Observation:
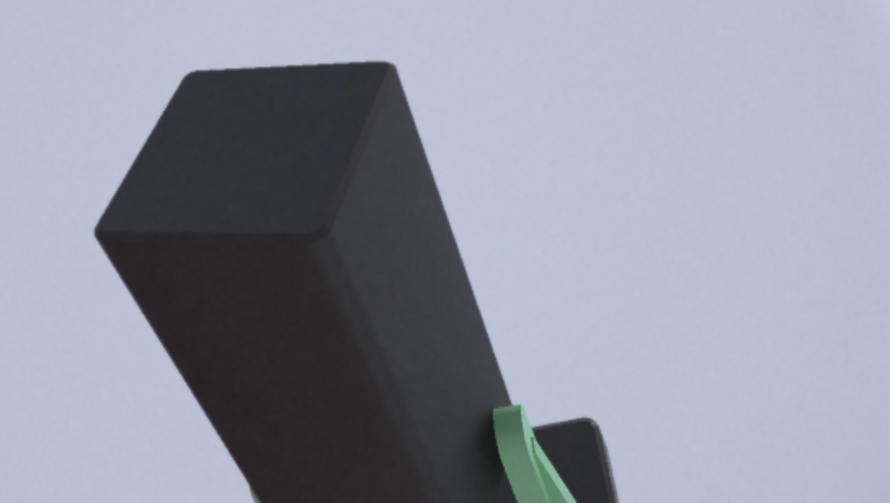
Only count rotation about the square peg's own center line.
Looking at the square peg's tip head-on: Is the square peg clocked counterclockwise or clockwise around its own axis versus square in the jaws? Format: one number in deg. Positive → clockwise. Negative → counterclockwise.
17

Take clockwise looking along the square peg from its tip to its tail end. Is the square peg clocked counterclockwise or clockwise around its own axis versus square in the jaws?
Clockwise

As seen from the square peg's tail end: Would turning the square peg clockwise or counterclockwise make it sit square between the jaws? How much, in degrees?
Clockwise, 17°

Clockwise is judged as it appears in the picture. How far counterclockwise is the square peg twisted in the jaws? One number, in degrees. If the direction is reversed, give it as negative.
-17

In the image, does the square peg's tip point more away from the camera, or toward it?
Toward
